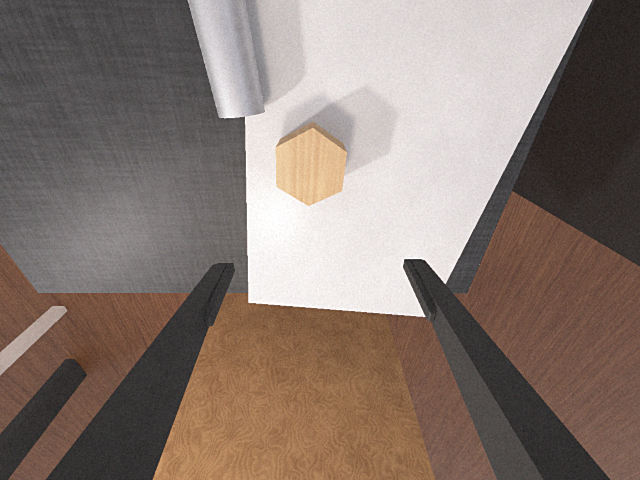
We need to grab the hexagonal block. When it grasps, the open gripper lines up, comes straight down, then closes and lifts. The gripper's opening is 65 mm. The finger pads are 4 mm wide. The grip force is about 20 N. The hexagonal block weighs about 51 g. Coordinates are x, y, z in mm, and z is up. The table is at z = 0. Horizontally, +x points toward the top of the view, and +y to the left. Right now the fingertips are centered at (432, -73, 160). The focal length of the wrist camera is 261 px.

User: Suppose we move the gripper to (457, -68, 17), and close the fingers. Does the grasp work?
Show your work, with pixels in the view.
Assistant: Open fingertips: (269, 130) and (351, 129)
Their height above the table: 17 mm
Way in: clear.
The fingers overlap it by 15 mm from their tips.
They meet a corner or a slope.
That's too steep for friction to hold.
Answer: No

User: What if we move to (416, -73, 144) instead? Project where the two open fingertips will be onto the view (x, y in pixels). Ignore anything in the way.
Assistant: (250, 272) and (388, 269)
